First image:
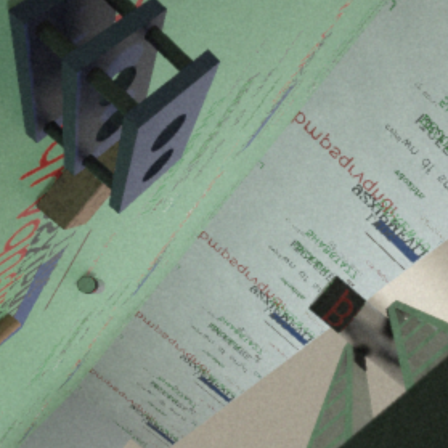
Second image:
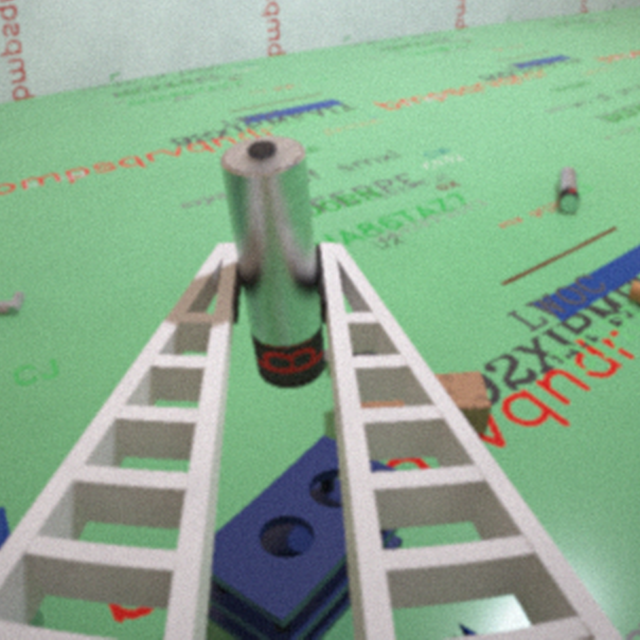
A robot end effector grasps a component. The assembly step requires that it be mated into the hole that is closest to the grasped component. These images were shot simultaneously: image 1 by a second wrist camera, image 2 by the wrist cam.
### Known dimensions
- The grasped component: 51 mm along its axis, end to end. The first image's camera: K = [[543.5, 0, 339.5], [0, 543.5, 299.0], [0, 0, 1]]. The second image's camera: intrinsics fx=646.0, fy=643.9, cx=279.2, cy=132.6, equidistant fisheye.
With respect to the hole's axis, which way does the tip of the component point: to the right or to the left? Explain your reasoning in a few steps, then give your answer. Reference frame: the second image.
Tip at (291, 365)
50 mm back along its center line: (262, 153)
If it were straight, that would be at (280, 140)
The difference has a component of 19.0 px to the left
At about 5.91 px/mm, that's 19.0 / 5.91 = 3.2 mm
Its tail end leans asin(3.2 / 50) = 4° that way, so its tip points to the right
Answer: Right
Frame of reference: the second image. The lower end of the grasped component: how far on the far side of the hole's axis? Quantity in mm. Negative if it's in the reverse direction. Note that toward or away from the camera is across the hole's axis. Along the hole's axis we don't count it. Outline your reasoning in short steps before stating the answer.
The second image: tip at (291, 365), hole at (286, 536)
The first image: tip at (321, 291), hole at (168, 133)
Let g be the gap along the axis, d the offset away from the second image's camera, and s the offset to the right in the second image
s ≈ 3.6 mm
In the second image it looks 35.8 mm out along the axis: 0.57 g + 0.82 d - 0.01 s = 35.8
In the first image it looks 64.9 mm out along the axis: 0.98 g + 0.21 d + 0.05 s = 64.9
Solving: g = 66.6 mm, d = -2.6 mm
Answer: -2.6
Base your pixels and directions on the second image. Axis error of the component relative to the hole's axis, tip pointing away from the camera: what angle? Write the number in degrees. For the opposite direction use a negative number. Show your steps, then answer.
If it were straight, the component would be seen about 50° from end-on
It's seen about 44° from end-on
Its tail end leans 50 - 44 = 6° nearer to the camera, so its tip points further from the camera
Answer: 6
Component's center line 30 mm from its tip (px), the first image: (391, 350)
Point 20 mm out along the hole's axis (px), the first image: (219, 179)
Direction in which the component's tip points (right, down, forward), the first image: [-0.76, -0.64, -0.09]
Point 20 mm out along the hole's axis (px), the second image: (283, 493)
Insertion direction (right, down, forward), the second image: [0.05, 0.94, 0.33]
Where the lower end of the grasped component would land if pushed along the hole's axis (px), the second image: (300, 543)
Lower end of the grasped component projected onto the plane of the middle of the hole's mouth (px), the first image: (158, 142)
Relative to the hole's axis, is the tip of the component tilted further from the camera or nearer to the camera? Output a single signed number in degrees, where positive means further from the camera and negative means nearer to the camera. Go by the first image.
6
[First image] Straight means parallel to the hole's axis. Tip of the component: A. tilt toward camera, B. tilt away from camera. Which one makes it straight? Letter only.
A
